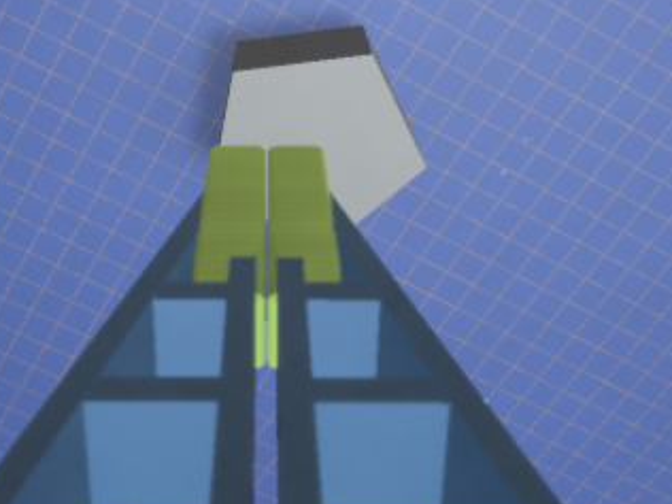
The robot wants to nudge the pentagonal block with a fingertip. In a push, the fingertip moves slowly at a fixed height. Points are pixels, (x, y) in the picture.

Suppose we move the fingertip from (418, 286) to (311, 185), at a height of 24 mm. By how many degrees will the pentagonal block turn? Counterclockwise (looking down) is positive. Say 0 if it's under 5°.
-20
